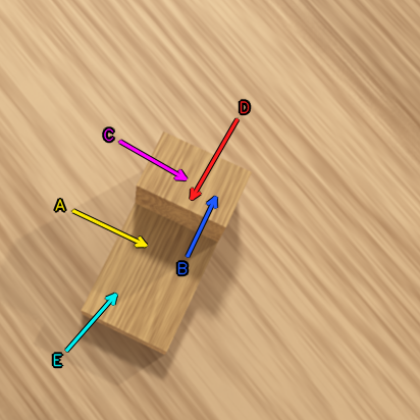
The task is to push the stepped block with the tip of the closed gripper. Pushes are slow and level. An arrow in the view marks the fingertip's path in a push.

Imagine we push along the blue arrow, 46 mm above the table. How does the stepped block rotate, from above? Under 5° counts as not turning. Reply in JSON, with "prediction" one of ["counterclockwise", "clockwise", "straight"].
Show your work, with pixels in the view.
The push goes from (187, 255) to (215, 197).
In the view, it goes mostly up.
The center of mass is at (173, 227). Projected to the push's height, it's at (177, 214).
The push's line passes right of the center of mass.
Pushing up, right of the center of mass, turns it counterclockwise.
Answer: {"prediction": "counterclockwise"}
